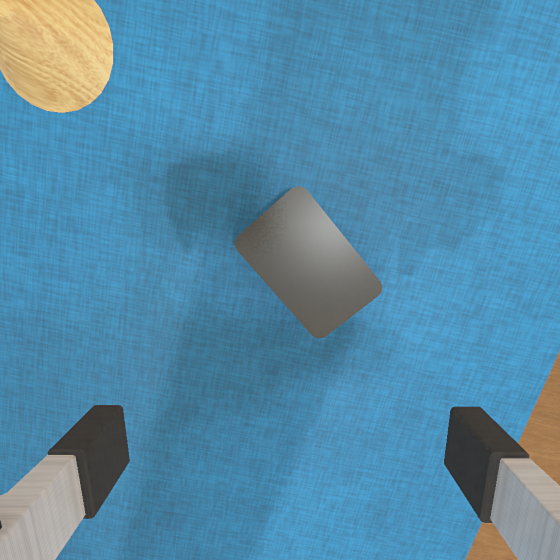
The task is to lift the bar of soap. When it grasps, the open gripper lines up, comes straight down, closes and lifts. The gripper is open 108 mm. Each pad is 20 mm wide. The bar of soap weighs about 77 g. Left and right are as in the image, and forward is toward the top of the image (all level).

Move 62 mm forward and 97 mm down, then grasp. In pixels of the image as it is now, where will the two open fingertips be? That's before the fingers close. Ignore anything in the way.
(196, 234) and (373, 233)

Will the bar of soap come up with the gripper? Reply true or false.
true
